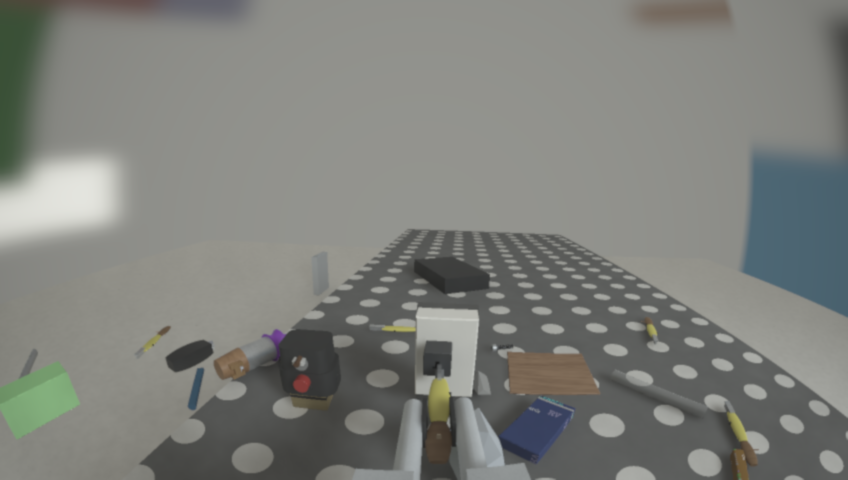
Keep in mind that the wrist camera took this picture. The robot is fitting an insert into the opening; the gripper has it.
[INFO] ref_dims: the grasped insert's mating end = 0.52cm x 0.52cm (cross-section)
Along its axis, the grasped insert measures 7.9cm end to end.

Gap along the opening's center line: 0.3 mm
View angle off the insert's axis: 32 degrees

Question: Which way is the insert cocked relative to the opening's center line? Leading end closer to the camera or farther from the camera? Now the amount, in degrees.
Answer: Farther, 1 degree
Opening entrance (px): (437, 365)
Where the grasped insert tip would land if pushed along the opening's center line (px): (439, 367)

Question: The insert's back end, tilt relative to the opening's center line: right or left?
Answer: Right
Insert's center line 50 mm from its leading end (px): (439, 419)
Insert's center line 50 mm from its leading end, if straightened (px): (434, 419)

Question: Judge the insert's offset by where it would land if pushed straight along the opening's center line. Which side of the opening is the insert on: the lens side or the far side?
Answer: the far side

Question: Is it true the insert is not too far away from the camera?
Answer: No
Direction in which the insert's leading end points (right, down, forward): [0.05, -0.16, 0.99]

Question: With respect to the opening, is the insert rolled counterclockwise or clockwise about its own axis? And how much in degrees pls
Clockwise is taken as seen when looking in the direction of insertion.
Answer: Hard to tell from this view: probably between 8 degrees clockwise and 26 degrees counterclockwise. A closer look or another angle would help.
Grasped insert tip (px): (439, 367)
